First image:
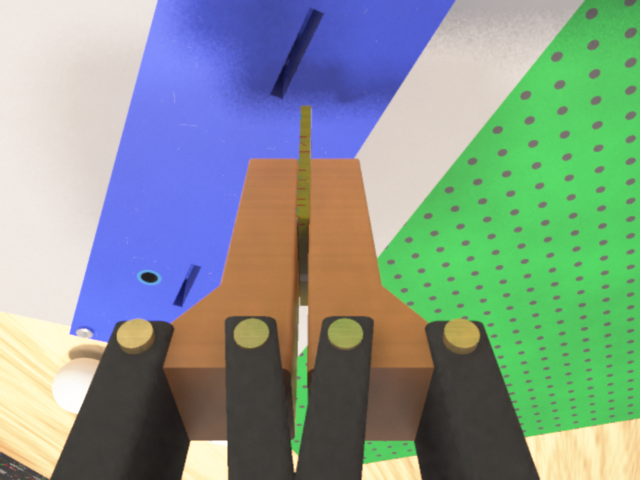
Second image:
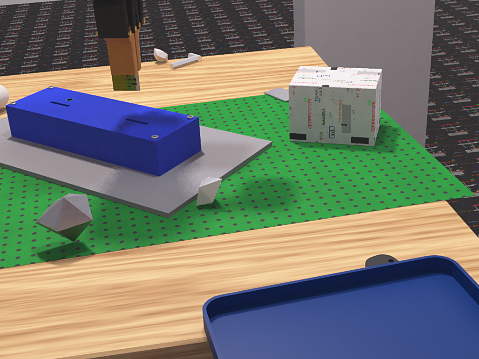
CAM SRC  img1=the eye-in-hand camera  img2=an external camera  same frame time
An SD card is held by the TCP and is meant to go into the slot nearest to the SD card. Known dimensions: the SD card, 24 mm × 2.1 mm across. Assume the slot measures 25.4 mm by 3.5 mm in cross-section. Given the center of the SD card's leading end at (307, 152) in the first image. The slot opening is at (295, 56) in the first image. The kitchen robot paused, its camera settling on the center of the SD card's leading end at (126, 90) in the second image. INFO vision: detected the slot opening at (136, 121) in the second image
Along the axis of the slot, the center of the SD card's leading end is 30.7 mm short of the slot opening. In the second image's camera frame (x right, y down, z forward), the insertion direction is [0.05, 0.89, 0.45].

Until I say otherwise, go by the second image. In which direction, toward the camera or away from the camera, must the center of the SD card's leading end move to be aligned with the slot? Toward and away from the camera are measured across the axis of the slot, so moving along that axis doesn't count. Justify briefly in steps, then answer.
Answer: The second image: leading end at (126, 90), slot at (136, 121)
The first image: leading end at (307, 152), slot at (295, 56)
Let g be the gap along the axis, d the offset away from the second image's camera, and s the offset to the right in the second image
s ≈ -5.5 mm
In the second image it looks 28.1 mm out along the axis: 0.93 g + 0.37 d = 28.1
In the first image it looks 3.0 mm across the axis (right is positive): -0.93 d - 0.37 s = 3.0
Solving: g = 30.6 mm, d = -1.0 mm
Final answer: away
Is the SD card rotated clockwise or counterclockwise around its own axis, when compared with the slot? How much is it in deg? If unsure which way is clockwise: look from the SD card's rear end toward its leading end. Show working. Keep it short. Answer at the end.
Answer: Across its leading end, its midline runs from (113, 90) to (139, 90)
Matched to the slot, that would run from (116, 88) to (137, 92)
So it's rolled about 25° counterclockwise
Final answer: counterclockwise, 25°
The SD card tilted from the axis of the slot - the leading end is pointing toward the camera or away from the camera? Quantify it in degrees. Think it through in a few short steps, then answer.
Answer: If it were straight, the SD card would be seen about 71° from end-on
It's seen about 71° from end-on
Its rear end leans 71 - 71 = 0°
Final answer: 0°
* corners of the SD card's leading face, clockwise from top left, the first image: (300, 104), (311, 104), (312, 193), (303, 193)
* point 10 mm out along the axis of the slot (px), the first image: (295, 79)
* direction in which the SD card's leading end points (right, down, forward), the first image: [0.00, -0.73, 0.68]
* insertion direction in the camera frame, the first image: [-0.01, -0.74, 0.68]
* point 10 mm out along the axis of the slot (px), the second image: (135, 111)
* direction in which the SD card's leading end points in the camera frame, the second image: [0.04, 0.90, 0.44]
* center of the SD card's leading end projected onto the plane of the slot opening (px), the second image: (130, 122)
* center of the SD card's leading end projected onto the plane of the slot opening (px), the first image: (307, 74)
